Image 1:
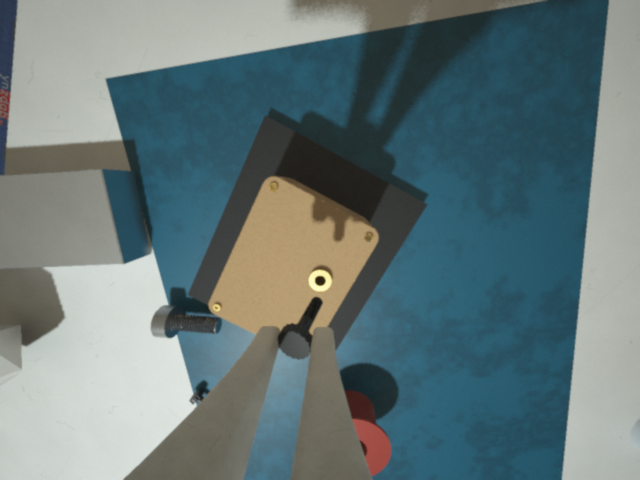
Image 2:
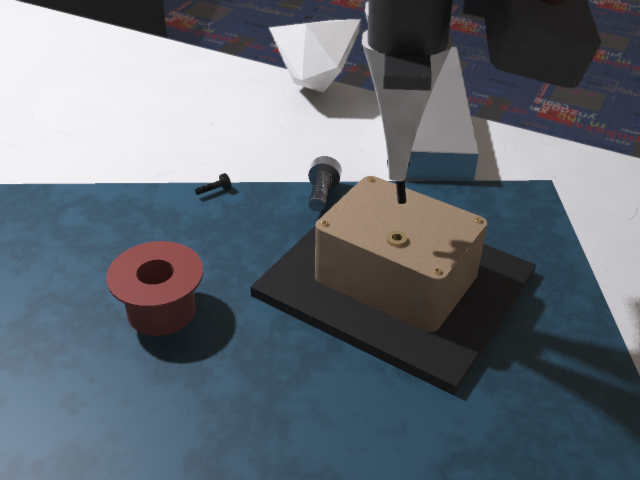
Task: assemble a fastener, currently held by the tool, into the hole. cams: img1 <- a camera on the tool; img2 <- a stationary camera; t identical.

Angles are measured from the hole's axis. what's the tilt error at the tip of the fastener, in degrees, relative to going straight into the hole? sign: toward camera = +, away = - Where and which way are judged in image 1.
+12°
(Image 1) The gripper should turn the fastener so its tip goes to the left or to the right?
So the tip goes to the left.
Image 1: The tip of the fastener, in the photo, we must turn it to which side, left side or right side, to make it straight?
left
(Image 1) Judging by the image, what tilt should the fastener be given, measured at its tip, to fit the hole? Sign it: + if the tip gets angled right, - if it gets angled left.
-14°
